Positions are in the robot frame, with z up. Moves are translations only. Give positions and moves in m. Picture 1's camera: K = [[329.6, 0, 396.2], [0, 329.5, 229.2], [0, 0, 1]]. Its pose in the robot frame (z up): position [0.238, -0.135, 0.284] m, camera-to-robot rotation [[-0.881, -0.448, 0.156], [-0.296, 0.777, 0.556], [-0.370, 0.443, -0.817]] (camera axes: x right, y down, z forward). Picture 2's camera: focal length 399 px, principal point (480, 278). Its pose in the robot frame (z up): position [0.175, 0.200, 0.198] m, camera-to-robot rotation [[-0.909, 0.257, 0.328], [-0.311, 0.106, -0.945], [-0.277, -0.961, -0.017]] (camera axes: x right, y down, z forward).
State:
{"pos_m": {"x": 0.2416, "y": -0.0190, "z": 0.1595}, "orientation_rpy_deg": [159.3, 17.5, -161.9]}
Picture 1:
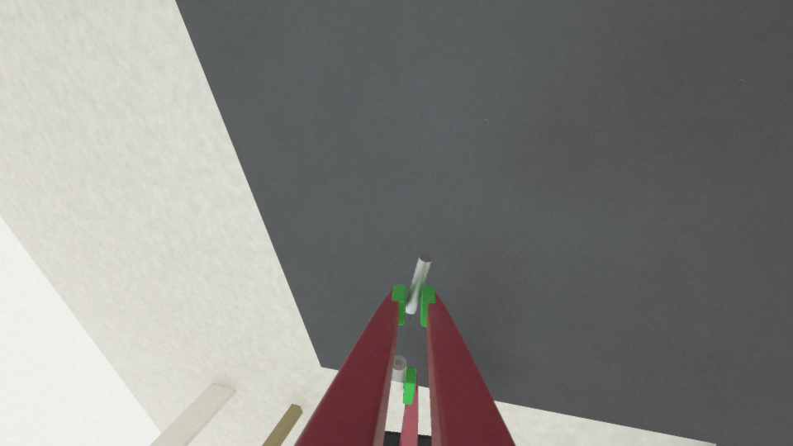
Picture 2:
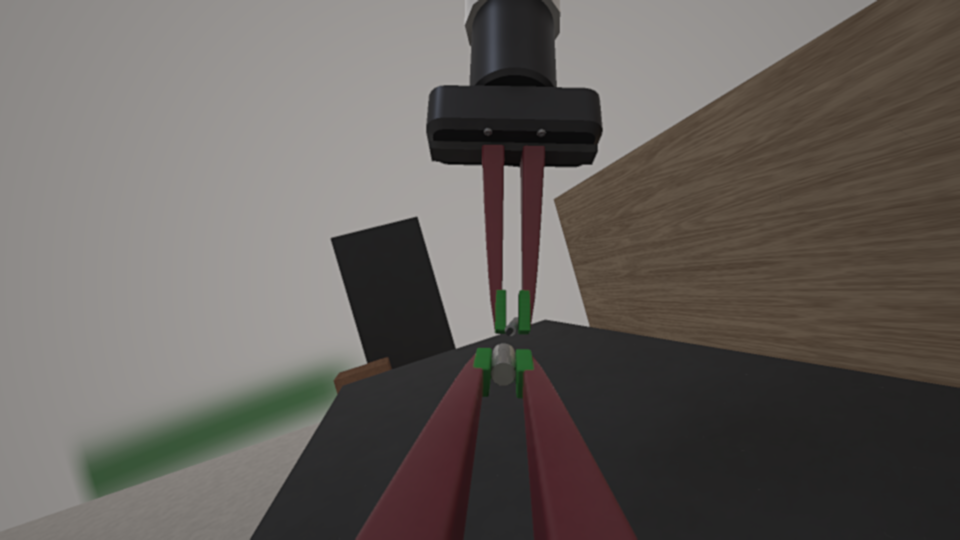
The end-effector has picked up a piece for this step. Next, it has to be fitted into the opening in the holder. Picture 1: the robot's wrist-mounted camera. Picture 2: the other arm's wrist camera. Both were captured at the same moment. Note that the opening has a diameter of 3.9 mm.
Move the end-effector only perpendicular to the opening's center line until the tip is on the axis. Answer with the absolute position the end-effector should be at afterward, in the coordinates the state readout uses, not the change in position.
{"x": 0.2435, "y": -0.0184, "z": 0.1607}
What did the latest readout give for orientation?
[159.3, 17.5, -161.9]
